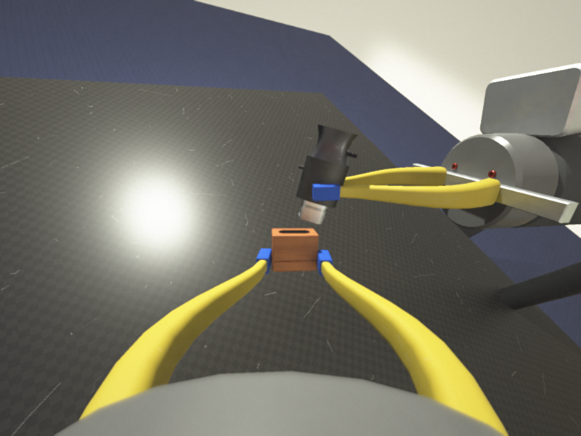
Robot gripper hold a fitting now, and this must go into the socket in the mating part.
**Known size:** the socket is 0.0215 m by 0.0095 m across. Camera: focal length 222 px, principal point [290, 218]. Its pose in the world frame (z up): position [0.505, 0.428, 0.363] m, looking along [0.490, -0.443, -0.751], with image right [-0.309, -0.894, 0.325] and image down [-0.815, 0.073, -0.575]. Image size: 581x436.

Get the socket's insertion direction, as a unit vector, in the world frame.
[-0.69, 0.00, -0.72]
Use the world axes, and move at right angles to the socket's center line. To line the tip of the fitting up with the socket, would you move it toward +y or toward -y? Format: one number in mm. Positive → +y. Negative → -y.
23.0
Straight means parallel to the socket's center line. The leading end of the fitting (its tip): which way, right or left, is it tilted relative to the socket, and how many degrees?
Left, 14°
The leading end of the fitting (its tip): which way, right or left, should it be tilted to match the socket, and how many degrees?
Right, 14°
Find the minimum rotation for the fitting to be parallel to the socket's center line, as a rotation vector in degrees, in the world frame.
[-6, 14, 5]
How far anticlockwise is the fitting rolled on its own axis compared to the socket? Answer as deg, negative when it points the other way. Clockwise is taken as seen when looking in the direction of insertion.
-15
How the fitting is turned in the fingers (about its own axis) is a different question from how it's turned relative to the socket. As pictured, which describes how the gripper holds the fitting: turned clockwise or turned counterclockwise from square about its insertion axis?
It's held turned clockwise from square.
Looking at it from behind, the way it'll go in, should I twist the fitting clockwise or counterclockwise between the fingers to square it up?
counterclockwise
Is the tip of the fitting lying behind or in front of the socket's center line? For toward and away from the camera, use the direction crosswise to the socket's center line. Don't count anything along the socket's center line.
Behind
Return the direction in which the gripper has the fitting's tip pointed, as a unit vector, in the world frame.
[-0.49, 0.14, -0.86]
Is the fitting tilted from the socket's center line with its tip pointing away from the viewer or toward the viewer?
Away
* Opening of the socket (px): [294, 231]
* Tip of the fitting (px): [309, 220]
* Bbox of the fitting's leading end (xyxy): [298, 216, 321, 224]
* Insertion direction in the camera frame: [-0.02, 0.98, 0.21]
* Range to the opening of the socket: 15.0 cm
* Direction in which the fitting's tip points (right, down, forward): [-0.25, 0.91, 0.34]
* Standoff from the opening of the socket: 2.5 mm
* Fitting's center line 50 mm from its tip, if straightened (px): [312, 154]
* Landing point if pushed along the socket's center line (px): [309, 223]
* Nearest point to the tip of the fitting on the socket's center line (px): [294, 228]
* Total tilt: 16 degrees
